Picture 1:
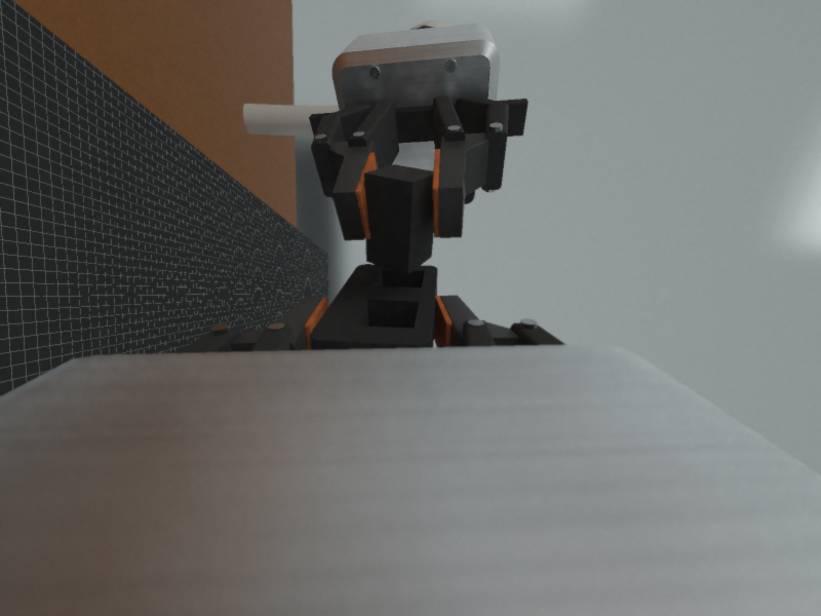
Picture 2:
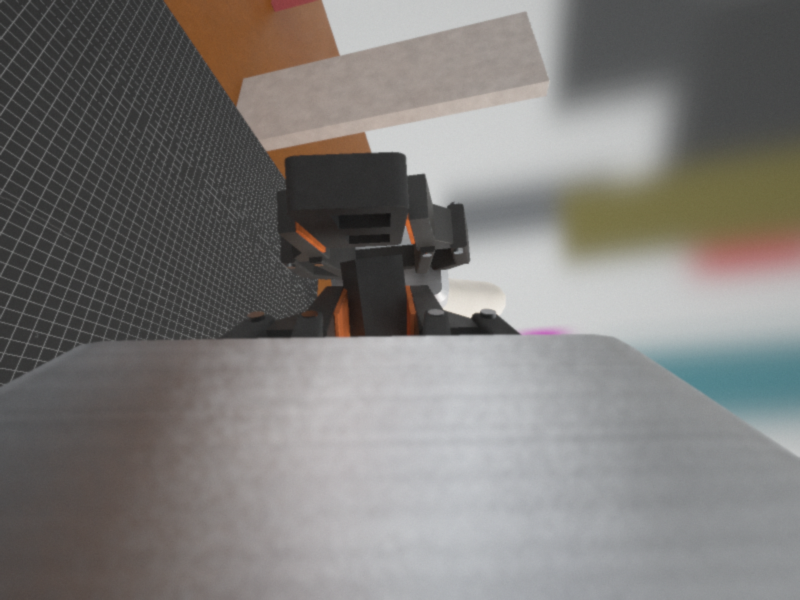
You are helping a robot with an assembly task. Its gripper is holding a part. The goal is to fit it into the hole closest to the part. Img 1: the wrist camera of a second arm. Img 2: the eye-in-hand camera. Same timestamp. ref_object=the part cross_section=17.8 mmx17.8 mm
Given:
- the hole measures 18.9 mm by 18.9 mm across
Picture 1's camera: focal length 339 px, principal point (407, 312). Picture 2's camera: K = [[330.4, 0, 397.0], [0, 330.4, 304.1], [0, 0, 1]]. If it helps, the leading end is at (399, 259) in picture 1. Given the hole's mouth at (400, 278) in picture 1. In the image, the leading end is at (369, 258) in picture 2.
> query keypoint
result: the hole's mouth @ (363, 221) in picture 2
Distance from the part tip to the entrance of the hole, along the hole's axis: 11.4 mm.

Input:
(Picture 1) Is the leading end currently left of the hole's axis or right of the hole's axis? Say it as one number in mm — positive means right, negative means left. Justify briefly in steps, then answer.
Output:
Leading end at (399, 259), hole at (400, 278)
Gap along the axis ≈ 11.4 mm
Pushed straight in, it lands at (400, 287)
Its miss has a component of 0.3 px left
Scale that way ≈ 2.48 px/mm
Offset = 0.3 / 2.48 = 0.1 mm
So: -0.1

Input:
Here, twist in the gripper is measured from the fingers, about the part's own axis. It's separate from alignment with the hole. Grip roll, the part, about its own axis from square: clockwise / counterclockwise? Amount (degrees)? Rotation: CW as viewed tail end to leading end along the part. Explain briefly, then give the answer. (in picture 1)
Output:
Across its leading end, its midline runs from (380, 253) to (420, 265)
Square in the fingers, that would run from (376, 257) to (423, 261)
So it's rolled about 25° clockwise
So: Clockwise, 25°

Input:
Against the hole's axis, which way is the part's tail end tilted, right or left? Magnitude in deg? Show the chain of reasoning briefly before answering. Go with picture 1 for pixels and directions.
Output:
Leading end at (399, 259)
30 mm back along its center line: (402, 175)
If it were straight, that would be at (397, 173)
The difference has a component of 5.3 px right
At about 3.03 px/mm, that's 5.3 / 3.03 = 1.7 mm
Its tail end leans asin(1.7 / 30) = 3° that way, so its leading end points left
So: Right, 3°

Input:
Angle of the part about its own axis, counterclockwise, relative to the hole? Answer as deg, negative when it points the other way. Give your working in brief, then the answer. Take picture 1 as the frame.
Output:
Across its leading end, its midline runs from (380, 253) to (420, 265)
Matched to the hole, that would run from (376, 257) to (423, 261)
So it's rolled about 24° clockwise
So: -24

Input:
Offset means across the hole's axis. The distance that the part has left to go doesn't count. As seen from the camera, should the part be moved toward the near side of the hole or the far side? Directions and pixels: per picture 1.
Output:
far

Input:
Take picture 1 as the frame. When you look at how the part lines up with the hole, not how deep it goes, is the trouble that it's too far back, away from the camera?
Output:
No

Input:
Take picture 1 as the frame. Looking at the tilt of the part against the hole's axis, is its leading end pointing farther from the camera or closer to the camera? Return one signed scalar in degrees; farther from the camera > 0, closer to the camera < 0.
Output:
7

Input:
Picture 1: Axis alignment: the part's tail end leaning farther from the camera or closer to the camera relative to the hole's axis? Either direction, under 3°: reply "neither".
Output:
Closer

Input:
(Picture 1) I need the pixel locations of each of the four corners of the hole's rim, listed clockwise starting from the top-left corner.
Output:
(382, 269), (424, 270), (421, 287), (373, 286)

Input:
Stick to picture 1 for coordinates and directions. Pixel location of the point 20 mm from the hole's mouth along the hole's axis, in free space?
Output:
(399, 230)

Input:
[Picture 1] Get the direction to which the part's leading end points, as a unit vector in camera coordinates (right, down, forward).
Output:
[-0.05, 0.83, 0.56]

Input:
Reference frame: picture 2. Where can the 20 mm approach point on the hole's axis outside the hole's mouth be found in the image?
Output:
(366, 280)

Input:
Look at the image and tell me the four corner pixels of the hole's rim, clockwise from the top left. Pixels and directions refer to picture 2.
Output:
(330, 215), (390, 213), (390, 226), (339, 229)

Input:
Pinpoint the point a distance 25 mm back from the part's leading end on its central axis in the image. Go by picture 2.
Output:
(378, 324)

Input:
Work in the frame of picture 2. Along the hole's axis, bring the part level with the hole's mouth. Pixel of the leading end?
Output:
(368, 227)
